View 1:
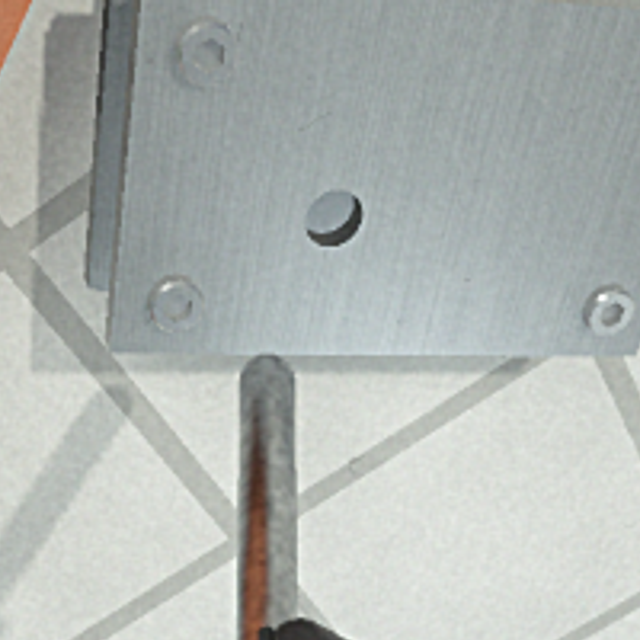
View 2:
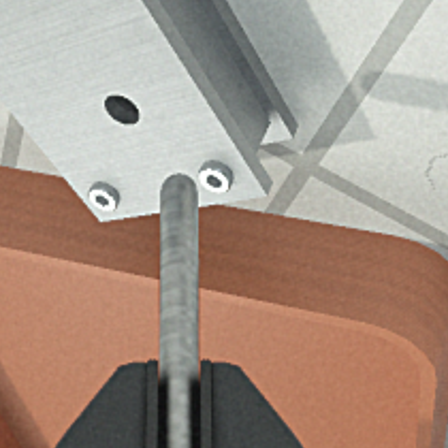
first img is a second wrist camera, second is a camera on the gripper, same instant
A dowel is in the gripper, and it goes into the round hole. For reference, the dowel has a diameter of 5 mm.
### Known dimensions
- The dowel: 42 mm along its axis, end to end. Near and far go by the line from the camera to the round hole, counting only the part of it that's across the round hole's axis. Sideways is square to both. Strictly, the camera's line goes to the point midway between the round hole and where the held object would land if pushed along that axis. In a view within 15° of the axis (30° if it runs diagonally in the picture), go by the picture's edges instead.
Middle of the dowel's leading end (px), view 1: (267, 361)
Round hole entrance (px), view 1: (334, 218)
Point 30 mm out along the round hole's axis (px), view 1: (444, 407)
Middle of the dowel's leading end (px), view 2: (179, 178)
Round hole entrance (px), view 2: (122, 110)
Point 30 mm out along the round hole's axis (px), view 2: (29, 277)
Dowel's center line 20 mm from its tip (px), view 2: (179, 303)
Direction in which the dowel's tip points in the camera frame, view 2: [0.00, -0.90, 0.44]
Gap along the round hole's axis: 0.80 cm
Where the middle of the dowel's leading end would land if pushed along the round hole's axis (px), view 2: (200, 135)
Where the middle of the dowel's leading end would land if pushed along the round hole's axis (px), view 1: (245, 314)
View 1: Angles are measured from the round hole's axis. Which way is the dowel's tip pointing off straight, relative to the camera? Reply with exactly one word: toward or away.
toward
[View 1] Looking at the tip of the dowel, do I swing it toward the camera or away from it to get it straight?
Away
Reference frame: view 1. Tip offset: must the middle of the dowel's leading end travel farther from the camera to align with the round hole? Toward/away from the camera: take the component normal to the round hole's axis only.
No
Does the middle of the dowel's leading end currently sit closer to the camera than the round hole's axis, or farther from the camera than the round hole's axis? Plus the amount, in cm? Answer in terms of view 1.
0.39 cm farther
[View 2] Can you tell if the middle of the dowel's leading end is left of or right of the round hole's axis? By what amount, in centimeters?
1.10 cm right
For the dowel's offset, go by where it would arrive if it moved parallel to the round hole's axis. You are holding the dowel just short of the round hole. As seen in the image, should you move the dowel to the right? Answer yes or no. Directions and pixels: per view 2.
No
